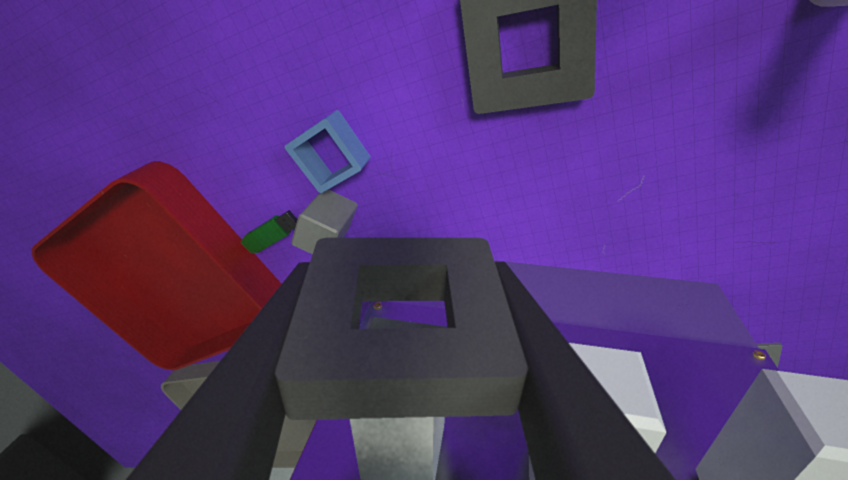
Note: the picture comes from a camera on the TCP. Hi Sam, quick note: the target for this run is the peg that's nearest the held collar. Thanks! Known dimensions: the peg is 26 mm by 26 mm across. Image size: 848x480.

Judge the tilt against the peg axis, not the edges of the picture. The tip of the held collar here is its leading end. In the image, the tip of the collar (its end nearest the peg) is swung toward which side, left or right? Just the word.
left
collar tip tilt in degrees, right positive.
-2
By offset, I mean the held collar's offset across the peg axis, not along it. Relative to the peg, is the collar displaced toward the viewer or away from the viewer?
Away from the viewer
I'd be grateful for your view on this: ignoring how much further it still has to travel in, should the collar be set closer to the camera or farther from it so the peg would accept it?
closer
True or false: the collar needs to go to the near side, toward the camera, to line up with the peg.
True
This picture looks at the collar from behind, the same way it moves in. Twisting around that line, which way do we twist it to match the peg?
Clockwise.
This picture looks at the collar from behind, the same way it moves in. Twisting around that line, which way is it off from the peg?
Counterclockwise.
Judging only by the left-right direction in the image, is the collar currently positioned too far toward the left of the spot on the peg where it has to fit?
No
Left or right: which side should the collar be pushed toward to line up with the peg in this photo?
left
